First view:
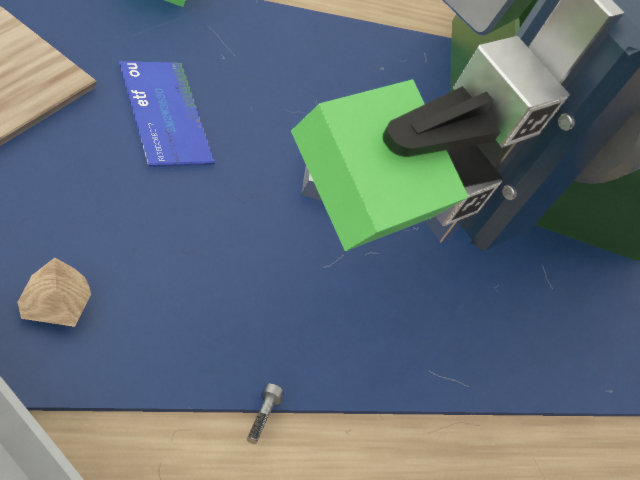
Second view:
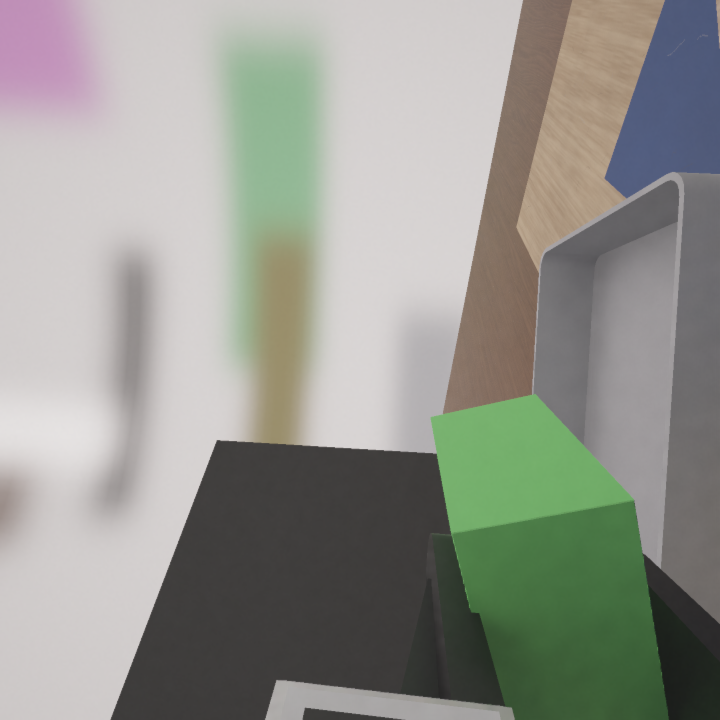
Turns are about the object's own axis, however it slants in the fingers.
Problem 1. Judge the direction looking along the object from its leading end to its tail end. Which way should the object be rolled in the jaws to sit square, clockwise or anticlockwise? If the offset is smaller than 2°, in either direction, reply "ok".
anticlockwise
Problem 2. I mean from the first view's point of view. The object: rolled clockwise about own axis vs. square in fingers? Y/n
yes
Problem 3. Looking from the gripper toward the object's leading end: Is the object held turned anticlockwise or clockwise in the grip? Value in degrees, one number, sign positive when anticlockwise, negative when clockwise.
17.6
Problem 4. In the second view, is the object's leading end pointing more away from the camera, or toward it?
away
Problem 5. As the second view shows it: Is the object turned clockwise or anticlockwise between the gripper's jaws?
anticlockwise
